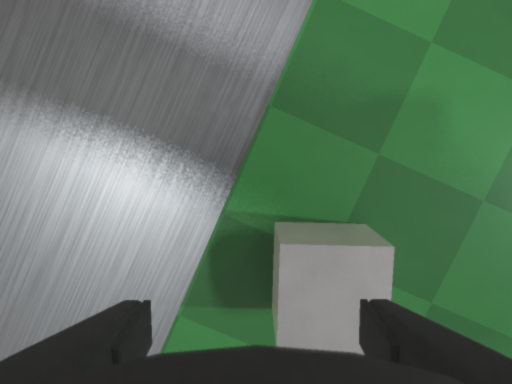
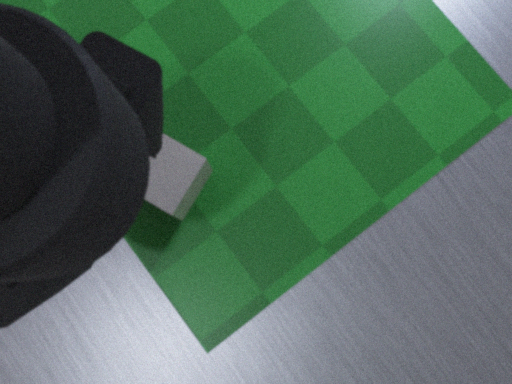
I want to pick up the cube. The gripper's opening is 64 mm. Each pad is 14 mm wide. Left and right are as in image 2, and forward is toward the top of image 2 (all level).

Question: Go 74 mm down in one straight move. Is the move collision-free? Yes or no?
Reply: No
